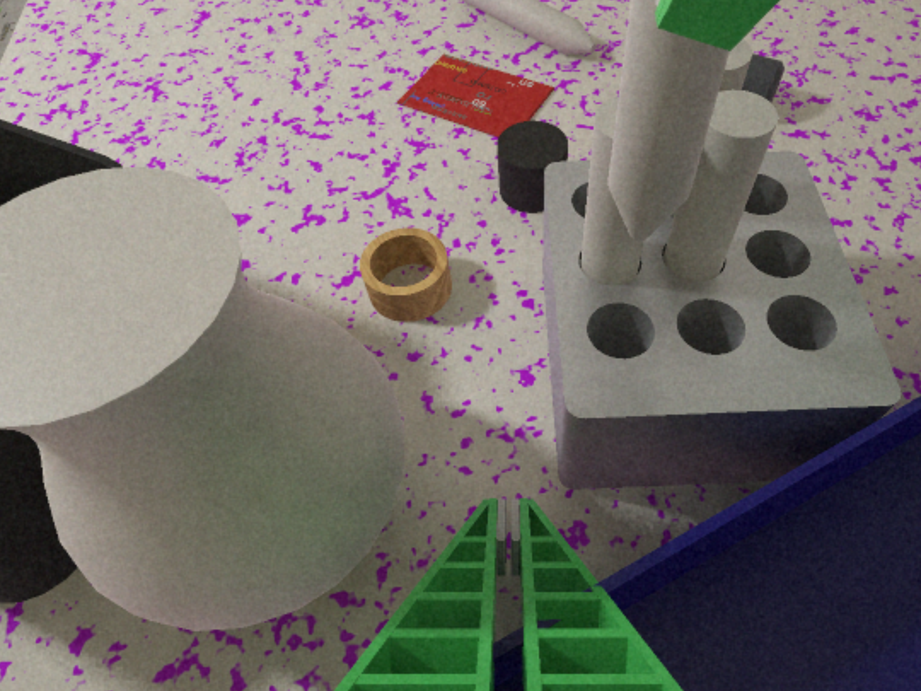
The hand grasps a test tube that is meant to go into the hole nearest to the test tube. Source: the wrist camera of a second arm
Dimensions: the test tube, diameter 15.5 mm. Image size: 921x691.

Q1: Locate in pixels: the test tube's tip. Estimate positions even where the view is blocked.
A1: (639, 233)

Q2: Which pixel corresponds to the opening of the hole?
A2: (620, 329)

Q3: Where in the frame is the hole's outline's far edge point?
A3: (626, 303)

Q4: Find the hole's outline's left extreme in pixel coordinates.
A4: (587, 323)

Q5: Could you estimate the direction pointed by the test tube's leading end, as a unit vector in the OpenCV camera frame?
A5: [0.03, 0.55, 0.84]

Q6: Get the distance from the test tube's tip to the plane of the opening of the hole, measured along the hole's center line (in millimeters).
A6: 33.9

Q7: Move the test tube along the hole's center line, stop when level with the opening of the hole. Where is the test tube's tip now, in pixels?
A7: (620, 326)

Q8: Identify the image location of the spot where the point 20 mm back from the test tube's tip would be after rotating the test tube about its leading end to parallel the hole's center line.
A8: (654, 158)

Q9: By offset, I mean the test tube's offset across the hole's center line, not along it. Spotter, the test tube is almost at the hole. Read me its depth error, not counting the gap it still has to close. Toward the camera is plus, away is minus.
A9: -1.0 mm

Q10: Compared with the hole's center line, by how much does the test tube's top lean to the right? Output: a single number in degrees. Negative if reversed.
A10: 0
